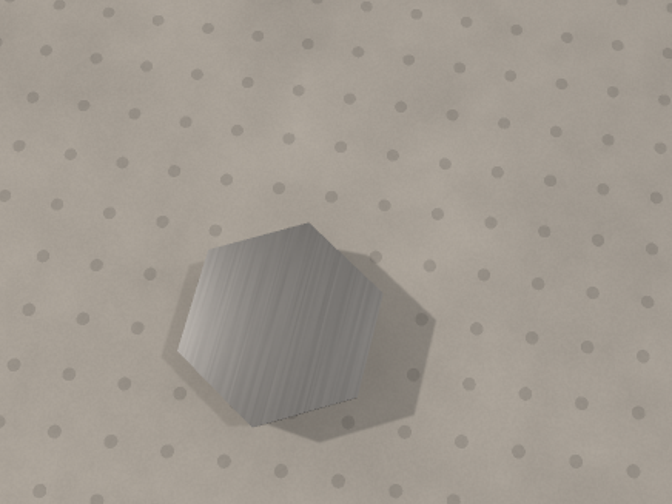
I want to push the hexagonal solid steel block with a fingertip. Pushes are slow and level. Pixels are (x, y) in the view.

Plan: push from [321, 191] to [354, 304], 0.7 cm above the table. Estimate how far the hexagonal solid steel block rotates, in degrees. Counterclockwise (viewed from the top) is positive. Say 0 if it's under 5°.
-31
